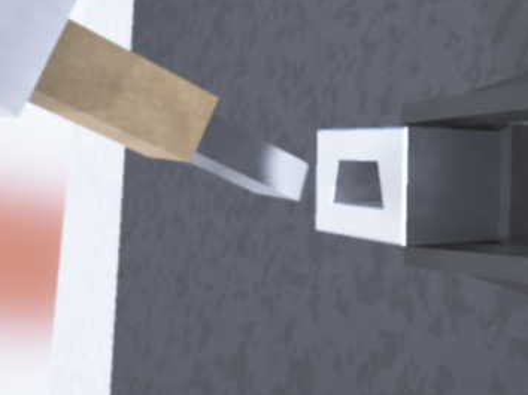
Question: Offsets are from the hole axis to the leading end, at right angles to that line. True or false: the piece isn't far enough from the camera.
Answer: False

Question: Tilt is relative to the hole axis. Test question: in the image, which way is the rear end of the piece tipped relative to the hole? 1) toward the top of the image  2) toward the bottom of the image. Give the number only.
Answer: 1

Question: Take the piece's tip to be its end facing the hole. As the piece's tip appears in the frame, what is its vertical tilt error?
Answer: Tip tilted down

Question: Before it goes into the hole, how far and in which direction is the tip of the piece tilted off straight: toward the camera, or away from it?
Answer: 3° away from the camera
